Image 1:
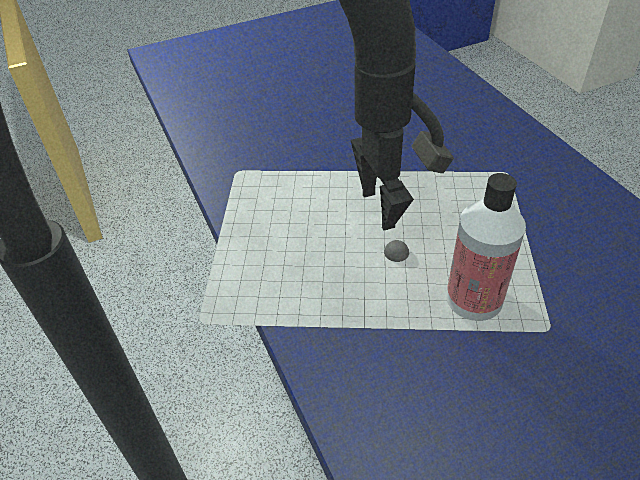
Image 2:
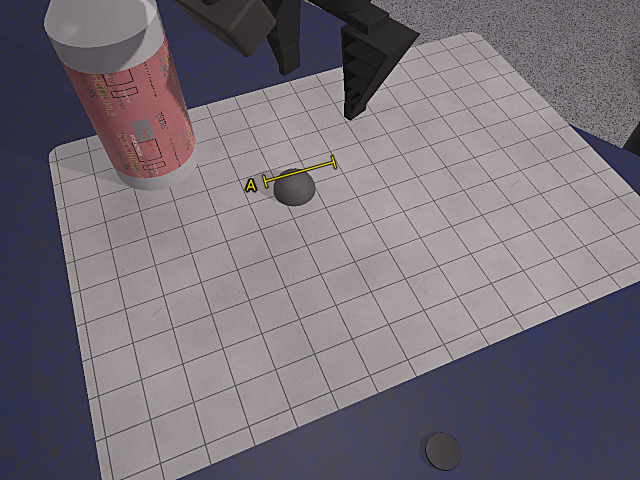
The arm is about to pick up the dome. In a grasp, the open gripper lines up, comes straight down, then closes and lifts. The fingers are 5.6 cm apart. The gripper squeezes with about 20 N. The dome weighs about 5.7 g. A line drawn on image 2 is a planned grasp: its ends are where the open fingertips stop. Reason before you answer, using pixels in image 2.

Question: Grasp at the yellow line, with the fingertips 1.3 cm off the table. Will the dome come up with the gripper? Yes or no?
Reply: Open fingertips: (265, 181) and (333, 162)
Way in: clear.
The fingers overlap it by 0.4 cm from their tips.
They meet a corner or a slope.
That's too steep for friction to hold.
Answer: No
